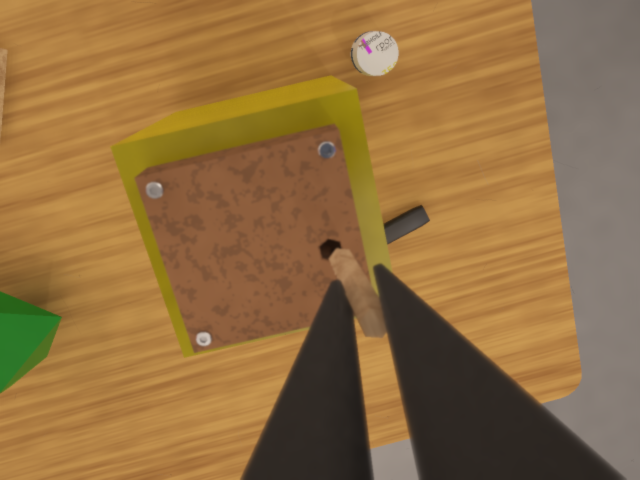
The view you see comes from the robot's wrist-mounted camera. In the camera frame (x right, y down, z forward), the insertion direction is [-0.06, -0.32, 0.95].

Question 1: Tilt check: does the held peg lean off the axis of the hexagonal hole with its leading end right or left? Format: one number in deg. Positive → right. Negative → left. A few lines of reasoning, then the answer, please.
Leading end at [341, 259]
50 mm back along its center line: [374, 319]
If it were straight, that would be at [359, 329]
The difference has a component of 16.3 px right
At about 3.94 px/mm, that's 16.3 / 3.94 = 4.1 mm
Its tail end leans asin(4.1 / 50) = 5° that way, so its leading end points left
=> -5
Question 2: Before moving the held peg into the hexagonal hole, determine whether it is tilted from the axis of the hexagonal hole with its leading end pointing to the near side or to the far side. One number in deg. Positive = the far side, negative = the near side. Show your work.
If it were straight, the held peg would be seen about 21° from end-on
It's seen about 20° from end-on
Its tail end leans 21 - 20 = 1° to the near side, so its leading end points to the far side
=> 1
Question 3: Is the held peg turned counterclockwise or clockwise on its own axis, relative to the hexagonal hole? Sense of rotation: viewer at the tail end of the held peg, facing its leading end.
Counterclockwise
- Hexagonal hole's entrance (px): [331, 250]
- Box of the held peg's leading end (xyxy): [329, 248, 353, 270]
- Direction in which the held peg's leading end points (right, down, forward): [-0.13, -0.27, 0.95]
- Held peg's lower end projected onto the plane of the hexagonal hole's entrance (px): [338, 248]
